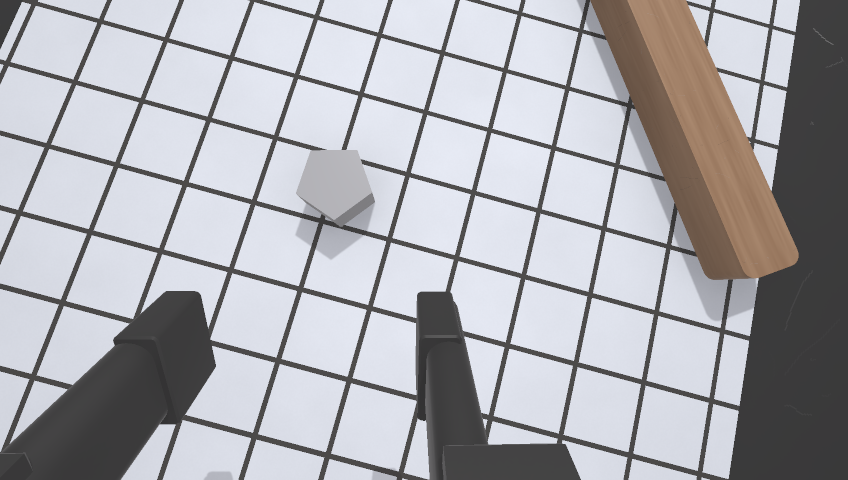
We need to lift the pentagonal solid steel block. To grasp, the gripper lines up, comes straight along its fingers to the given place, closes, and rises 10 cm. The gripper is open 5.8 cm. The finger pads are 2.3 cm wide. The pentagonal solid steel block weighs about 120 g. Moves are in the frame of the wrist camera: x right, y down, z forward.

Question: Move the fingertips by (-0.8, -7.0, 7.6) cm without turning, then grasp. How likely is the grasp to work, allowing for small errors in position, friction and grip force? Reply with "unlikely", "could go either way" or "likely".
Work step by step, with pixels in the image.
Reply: Open fingertips: (278, 145) and (401, 147)
Their height above the table: 1.3 cm
Way in: clear.
The fingers overlap it by 1.4 cm from their tips.
Width at the pads: 2.9 cm
Once gripped, the pads press on it about 20° from head-on.
Weight: about 120 g
Center of mass: (337, 186)
The pads can hold that.
Answer: likely

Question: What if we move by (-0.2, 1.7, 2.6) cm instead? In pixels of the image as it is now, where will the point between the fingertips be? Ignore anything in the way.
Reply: (329, 363)

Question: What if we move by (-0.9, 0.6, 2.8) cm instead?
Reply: (311, 330)

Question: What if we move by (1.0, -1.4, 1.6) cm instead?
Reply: (357, 275)
